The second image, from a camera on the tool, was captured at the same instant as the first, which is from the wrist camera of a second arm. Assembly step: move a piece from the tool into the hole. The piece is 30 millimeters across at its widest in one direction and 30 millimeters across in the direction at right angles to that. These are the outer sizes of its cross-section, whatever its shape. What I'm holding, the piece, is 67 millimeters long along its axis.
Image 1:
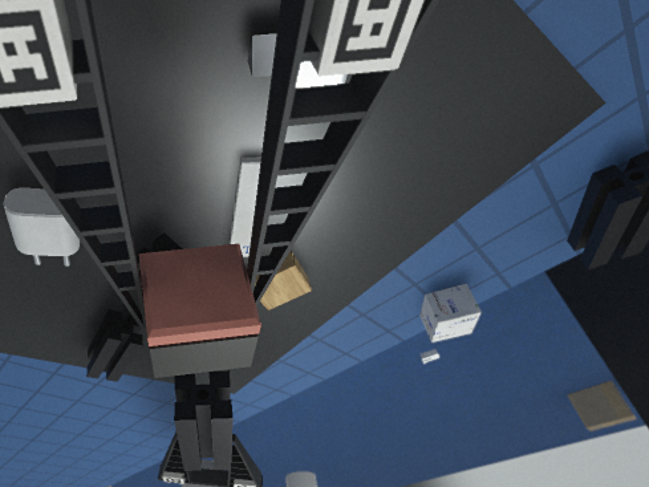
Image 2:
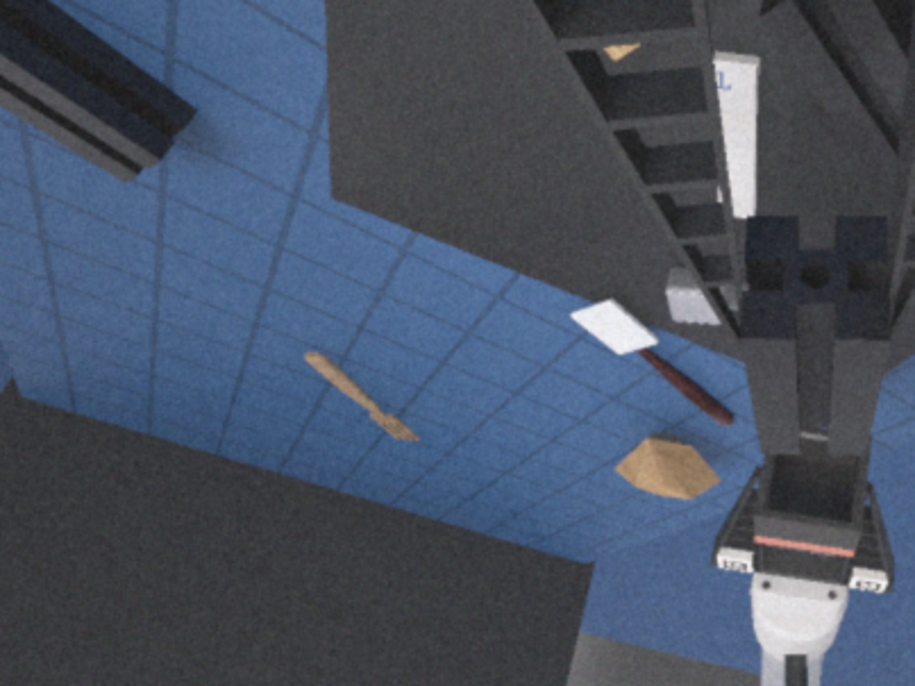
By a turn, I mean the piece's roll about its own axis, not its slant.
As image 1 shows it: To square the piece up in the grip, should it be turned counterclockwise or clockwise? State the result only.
clockwise
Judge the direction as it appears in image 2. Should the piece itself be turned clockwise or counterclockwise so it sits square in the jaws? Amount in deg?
counterclockwise, 7.9 deg
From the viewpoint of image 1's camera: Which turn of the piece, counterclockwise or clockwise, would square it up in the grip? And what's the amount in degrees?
clockwise, 7.9 deg
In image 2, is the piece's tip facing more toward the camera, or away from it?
away
